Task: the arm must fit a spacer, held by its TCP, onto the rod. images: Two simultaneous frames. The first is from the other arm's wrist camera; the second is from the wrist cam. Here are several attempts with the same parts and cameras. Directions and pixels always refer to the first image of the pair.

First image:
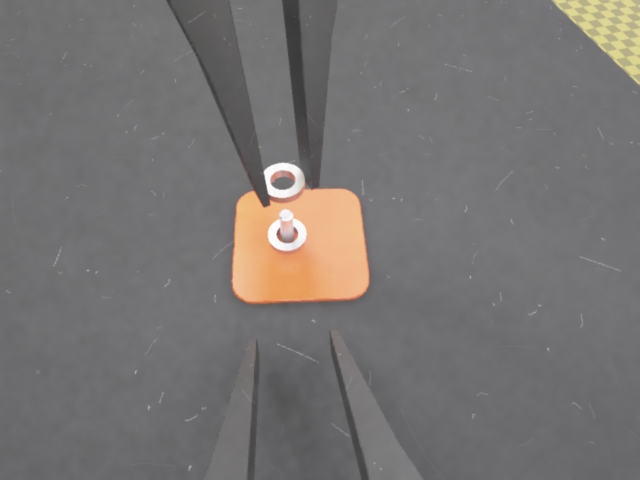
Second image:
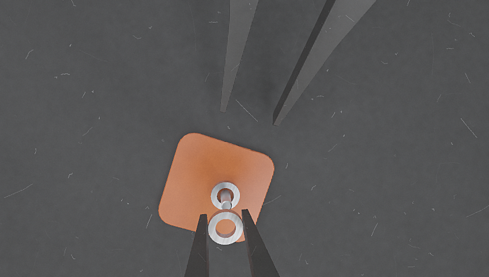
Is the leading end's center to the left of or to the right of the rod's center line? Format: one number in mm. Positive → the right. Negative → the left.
-0.1
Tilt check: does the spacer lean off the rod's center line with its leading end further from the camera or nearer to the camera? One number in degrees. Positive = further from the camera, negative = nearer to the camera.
-1.1
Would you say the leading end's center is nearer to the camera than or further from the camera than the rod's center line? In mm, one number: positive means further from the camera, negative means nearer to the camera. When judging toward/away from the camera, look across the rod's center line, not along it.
5.3
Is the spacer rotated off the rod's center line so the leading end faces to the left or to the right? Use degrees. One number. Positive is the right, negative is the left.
0.6
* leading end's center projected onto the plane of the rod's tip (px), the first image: [284, 204]

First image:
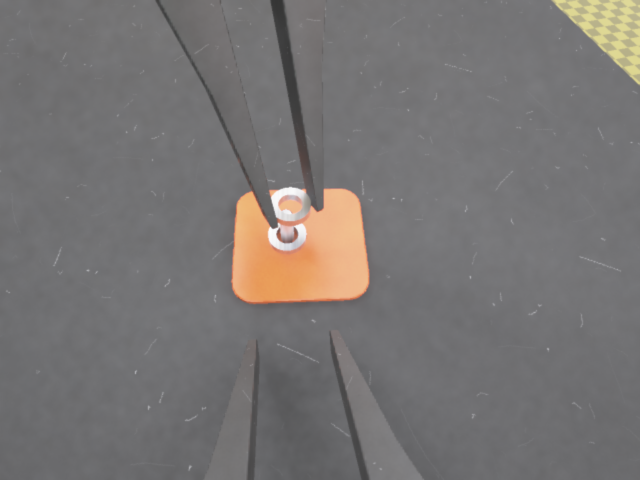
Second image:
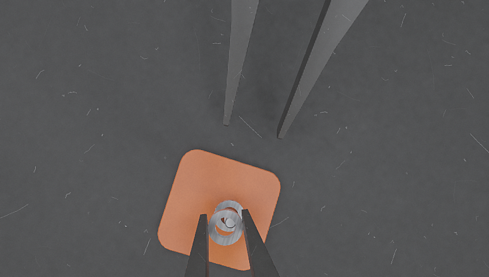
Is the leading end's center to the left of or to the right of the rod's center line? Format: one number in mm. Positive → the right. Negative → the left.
2.2
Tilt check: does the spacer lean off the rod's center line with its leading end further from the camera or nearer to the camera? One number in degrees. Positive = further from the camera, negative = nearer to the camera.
-1.6
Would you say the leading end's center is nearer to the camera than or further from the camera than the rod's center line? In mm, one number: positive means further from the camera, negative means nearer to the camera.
1.9
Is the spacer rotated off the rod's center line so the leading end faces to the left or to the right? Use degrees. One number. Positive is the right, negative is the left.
-0.7
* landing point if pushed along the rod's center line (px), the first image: [290, 210]

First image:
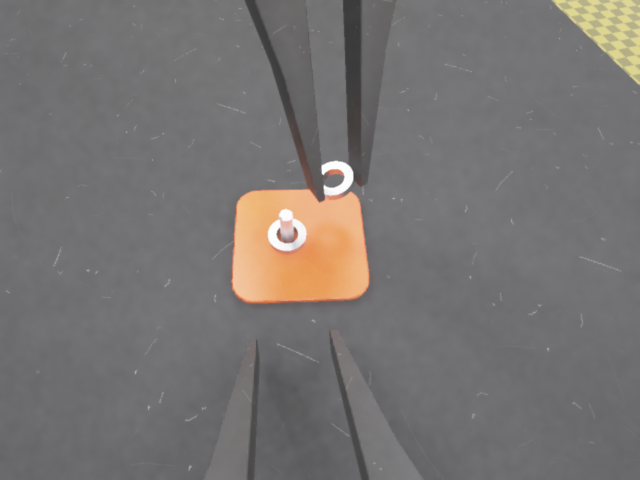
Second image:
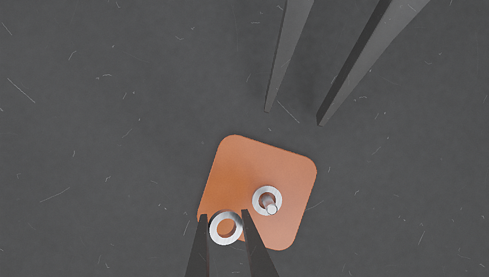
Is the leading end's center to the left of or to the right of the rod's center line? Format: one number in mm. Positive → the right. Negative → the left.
21.3
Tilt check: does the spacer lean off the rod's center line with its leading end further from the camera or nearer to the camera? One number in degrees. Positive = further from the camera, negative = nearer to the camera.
3.2
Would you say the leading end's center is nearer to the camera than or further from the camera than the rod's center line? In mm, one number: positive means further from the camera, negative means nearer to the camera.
15.5
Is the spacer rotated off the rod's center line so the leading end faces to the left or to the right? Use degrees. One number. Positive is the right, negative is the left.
14.7
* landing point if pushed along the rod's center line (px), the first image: [334, 186]

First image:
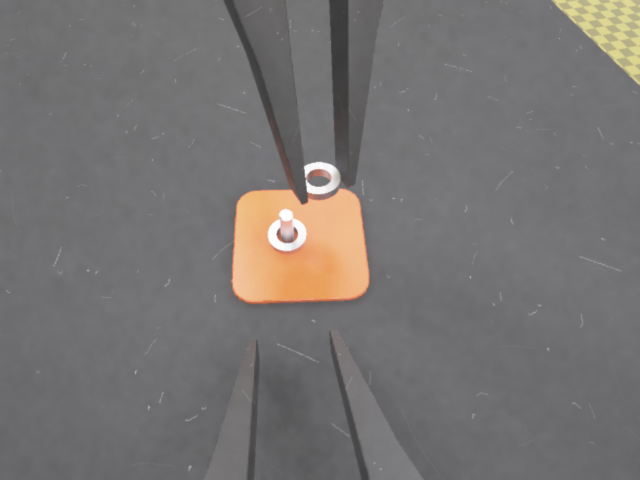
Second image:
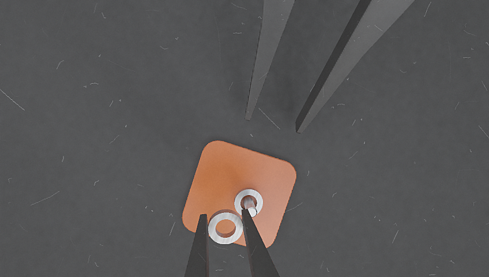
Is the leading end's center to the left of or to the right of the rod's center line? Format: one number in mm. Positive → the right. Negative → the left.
14.2
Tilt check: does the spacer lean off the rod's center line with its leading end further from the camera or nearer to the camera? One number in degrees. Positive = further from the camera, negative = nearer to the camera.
-5.9
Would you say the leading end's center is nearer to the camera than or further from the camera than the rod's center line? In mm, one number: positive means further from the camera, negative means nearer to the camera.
6.4
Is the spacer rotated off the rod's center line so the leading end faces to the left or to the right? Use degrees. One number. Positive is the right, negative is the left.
2.5
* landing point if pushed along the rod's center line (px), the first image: [318, 201]

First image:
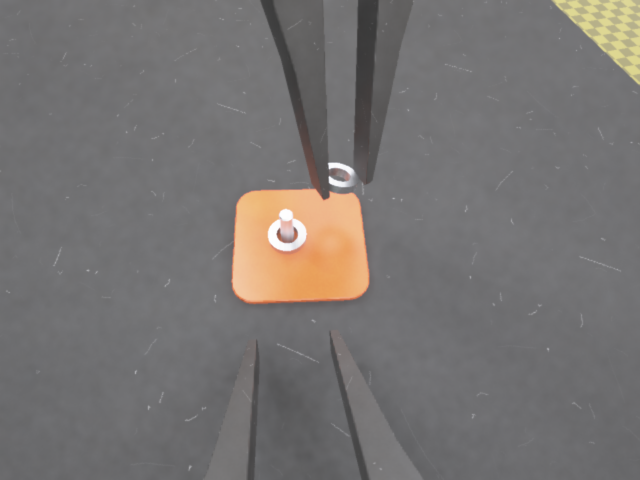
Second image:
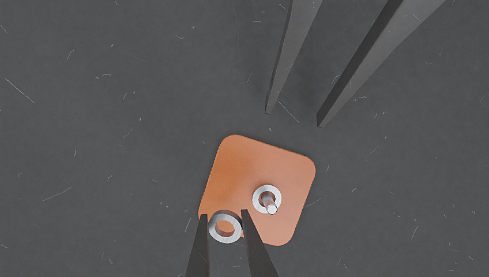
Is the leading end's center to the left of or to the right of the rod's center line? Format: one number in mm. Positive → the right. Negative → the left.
21.8
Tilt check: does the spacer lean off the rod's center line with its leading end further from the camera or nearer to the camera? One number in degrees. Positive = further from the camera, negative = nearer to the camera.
-16.8
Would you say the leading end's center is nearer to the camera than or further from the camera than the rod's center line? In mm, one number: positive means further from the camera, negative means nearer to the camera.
13.5
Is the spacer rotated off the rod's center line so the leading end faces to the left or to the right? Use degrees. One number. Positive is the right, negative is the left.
-10.4
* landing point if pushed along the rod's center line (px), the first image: [335, 190]
